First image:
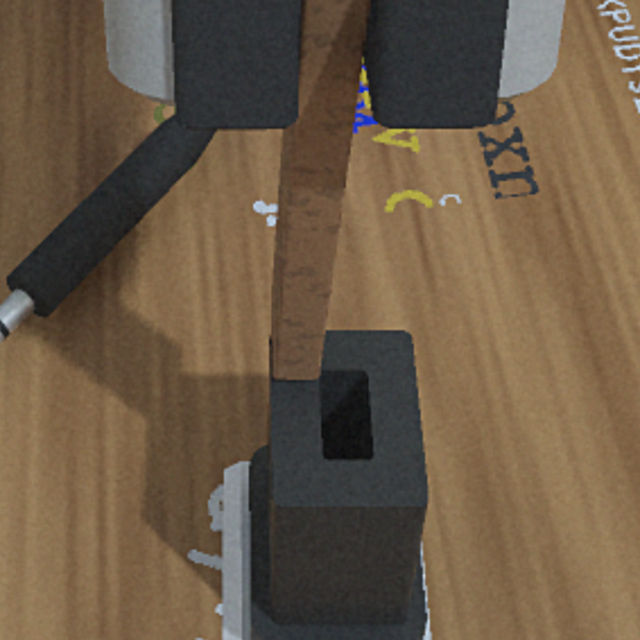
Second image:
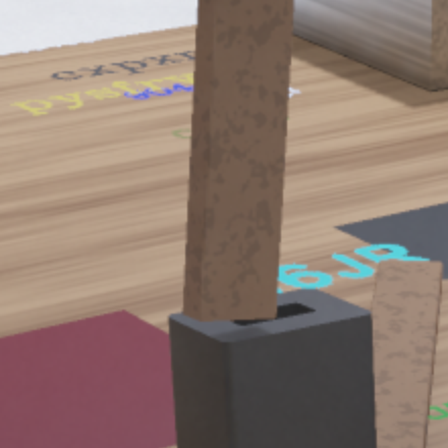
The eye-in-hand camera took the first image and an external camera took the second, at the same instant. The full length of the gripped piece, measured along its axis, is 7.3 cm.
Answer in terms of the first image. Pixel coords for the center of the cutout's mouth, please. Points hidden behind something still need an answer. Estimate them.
[345, 414]

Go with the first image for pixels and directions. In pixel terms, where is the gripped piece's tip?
[294, 333]

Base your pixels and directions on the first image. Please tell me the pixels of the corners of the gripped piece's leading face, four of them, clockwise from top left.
[271, 290], [316, 290], [319, 379], [272, 379]

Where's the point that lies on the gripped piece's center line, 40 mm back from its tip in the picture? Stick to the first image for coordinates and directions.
[321, 70]

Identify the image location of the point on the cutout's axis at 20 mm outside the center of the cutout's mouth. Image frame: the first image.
[357, 280]

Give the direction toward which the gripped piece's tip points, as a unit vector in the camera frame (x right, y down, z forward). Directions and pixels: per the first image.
[0.00, 0.58, 0.81]

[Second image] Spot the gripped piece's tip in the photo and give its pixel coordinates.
[229, 315]

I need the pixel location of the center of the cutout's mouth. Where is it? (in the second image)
[269, 314]

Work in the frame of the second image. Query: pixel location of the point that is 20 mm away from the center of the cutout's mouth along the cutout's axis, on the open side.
[260, 133]

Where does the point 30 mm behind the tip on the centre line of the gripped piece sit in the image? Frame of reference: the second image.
[244, 29]

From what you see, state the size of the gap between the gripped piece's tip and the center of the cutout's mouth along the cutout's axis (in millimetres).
2 mm

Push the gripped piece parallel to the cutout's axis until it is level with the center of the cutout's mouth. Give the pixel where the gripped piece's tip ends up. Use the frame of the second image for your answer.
[230, 335]

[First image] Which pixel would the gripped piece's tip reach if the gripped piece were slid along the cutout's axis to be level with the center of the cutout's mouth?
[294, 347]

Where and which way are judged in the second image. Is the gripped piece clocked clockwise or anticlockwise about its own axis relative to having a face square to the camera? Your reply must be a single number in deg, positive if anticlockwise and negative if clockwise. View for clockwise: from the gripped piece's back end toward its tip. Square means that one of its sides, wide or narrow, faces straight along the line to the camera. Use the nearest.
30

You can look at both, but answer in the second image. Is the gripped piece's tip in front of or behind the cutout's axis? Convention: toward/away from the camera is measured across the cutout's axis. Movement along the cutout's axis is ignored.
in front

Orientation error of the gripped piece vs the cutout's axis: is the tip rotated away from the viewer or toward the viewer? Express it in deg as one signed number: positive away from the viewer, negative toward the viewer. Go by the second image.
-5

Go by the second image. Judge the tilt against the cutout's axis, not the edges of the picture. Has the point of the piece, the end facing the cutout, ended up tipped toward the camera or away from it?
Toward the camera

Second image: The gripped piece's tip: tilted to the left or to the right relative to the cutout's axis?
left

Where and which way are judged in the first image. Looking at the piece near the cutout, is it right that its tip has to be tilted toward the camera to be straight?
Yes

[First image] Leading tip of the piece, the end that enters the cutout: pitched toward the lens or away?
Away
